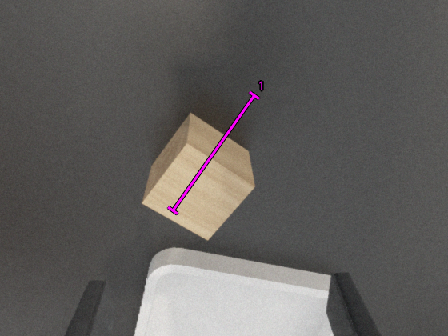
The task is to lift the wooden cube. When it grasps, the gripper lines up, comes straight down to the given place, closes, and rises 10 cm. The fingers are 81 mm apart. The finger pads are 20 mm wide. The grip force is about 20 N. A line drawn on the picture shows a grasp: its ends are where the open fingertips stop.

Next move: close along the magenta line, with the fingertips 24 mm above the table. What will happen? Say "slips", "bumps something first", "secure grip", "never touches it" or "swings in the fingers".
secure grip
